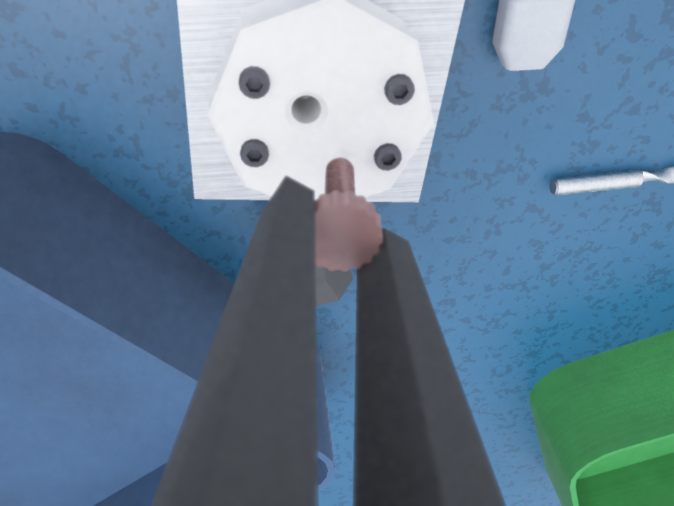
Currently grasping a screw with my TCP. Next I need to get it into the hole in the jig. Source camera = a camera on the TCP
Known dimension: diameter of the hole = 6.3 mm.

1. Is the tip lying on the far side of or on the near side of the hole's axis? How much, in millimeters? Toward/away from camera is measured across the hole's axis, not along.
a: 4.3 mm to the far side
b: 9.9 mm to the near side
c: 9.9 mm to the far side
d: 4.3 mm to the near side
c
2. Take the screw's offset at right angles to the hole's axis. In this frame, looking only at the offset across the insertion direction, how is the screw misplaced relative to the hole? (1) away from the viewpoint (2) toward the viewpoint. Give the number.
1
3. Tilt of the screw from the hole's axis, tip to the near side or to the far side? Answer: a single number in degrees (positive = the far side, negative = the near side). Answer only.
3
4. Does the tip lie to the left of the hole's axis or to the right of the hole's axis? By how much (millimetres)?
4.3 mm right
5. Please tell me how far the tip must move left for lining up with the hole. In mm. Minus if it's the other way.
4.3
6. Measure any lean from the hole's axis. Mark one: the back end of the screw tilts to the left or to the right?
left
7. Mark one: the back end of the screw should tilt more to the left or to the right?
right
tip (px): (339, 169)
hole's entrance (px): (306, 112)
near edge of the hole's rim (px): (303, 98)
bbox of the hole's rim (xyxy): [291, 97, 321, 126]
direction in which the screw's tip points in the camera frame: [0.00, -0.61, 0.79]
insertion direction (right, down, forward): [-0.12, -0.63, 0.77]
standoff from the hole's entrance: 8.3 mm
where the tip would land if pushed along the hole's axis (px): (335, 150)
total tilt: 7°
